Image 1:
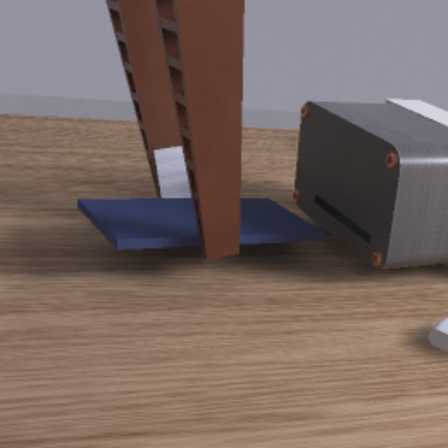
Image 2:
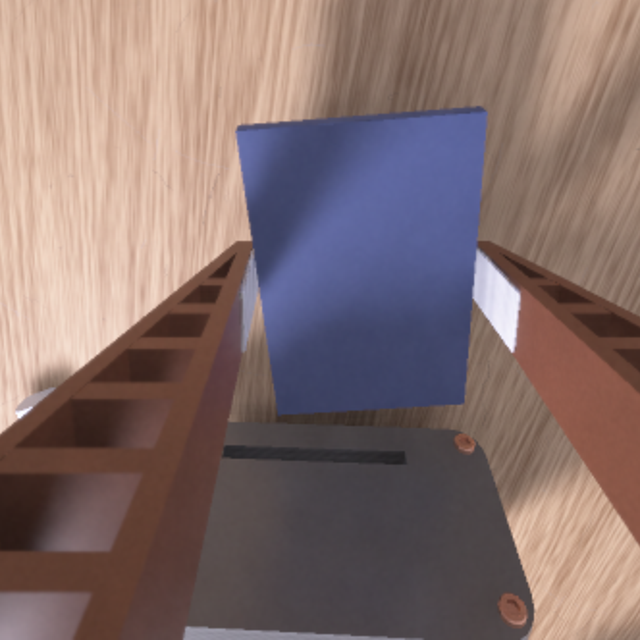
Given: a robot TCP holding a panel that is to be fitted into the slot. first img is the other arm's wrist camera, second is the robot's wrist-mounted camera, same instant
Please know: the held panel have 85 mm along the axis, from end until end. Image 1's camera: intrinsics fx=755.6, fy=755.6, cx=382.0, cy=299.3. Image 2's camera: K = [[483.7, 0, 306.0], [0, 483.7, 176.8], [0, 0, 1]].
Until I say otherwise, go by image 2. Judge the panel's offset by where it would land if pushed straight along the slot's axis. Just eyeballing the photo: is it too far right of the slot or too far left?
It's too far right.
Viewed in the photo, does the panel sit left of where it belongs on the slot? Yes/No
No
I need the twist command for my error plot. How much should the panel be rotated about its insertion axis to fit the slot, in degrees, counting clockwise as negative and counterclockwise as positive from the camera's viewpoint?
-3°
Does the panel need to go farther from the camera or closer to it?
Closer to the camera, by 6 mm.
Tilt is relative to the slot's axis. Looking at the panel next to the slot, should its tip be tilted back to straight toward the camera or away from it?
Its tip should be tilted back toward the camera.
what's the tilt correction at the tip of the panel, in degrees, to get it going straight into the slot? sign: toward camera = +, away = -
+3°
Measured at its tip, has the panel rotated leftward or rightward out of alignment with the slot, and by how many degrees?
Rightward, 4°
